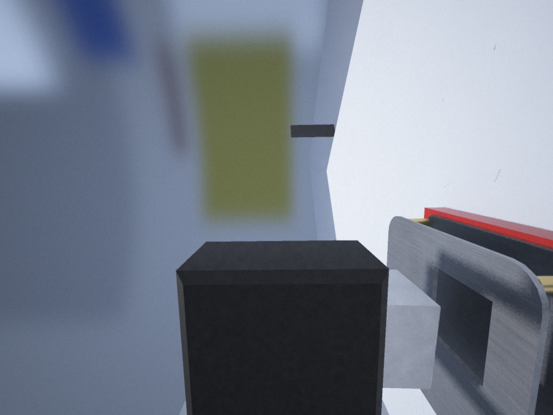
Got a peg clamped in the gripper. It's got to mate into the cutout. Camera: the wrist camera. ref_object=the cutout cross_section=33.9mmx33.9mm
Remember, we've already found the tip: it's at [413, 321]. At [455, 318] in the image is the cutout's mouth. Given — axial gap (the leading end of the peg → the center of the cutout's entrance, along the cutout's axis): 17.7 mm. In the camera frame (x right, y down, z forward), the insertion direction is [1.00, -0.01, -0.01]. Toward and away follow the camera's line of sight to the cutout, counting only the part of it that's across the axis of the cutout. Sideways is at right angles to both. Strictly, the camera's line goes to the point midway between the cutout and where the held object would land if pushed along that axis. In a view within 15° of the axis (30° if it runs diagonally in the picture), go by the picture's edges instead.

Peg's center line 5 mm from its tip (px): [402, 321]
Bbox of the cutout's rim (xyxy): [429, 266, 492, 387]
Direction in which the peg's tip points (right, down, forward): [1.00, 0.02, -0.01]
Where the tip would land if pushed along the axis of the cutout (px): [455, 321]
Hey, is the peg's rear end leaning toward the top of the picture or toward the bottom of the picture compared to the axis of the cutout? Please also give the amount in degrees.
Up, 2°
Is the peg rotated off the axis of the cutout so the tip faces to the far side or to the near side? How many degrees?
Far side, 1°
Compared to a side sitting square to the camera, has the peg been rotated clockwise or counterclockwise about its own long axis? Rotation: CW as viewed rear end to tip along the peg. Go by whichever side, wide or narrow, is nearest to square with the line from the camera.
Clockwise
